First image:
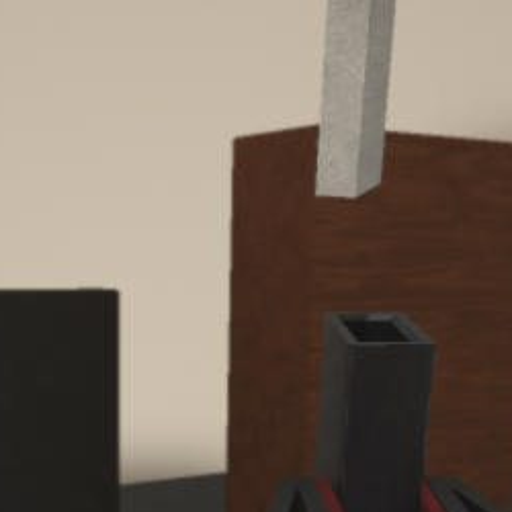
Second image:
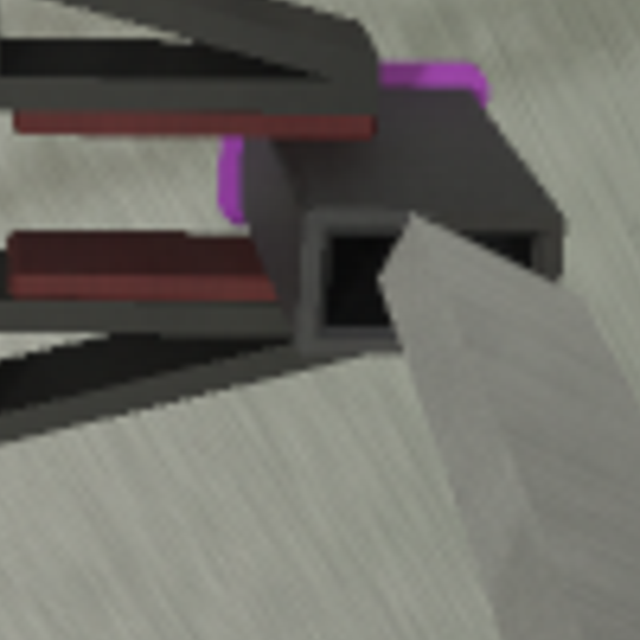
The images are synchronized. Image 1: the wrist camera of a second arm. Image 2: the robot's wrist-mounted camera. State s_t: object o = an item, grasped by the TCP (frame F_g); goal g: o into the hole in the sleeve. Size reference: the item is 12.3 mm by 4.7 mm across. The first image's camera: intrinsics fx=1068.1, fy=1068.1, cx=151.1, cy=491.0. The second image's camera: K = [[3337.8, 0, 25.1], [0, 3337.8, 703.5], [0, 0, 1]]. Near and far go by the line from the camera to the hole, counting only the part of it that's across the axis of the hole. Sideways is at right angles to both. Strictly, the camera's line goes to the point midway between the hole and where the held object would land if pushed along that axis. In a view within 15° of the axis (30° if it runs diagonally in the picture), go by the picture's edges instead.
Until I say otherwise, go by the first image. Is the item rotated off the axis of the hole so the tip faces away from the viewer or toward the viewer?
Away
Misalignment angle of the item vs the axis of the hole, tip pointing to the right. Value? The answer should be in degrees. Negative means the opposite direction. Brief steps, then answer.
Tip at (349, 188)
10 mm back along its center line: (355, 100)
If it were straight, that would be at (354, 100)
The difference has a component of 0.9 px to the right
At about 8.75 px/mm, that's 0.9 / 8.75 = 0.1 mm
Its back end leans asin(0.1 / 10) = 1° that way, so its tip points to the left
=> -1
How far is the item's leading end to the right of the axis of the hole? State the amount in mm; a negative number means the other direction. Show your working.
Tip at (349, 188), hole at (377, 327)
Gap along the axis ≈ 16.8 mm
Pushed straight in, it lands at (340, 327)
Its miss has a component of 36.9 px to the left
Scale that way ≈ 8.11 px/mm
Offset = 36.9 / 8.11 = 4.5 mm
=> -4.5
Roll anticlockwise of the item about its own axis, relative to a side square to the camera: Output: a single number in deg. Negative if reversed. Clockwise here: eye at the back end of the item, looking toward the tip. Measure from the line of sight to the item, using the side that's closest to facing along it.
-14
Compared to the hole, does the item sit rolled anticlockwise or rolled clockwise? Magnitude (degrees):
Clockwise, 25°
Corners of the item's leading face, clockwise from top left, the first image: (315, 195), (343, 180), (380, 183), (355, 197)
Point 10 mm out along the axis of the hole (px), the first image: (383, 246)
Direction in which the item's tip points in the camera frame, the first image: [0.00, 0.91, 0.41]
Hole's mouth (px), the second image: (430, 283)
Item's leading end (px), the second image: (480, 287)
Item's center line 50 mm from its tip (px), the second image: (604, 568)
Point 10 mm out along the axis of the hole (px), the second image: (454, 326)
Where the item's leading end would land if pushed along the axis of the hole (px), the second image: (438, 218)
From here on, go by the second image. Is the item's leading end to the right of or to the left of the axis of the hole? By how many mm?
Right, 2.7 mm
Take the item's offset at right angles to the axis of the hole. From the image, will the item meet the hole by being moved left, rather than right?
Yes
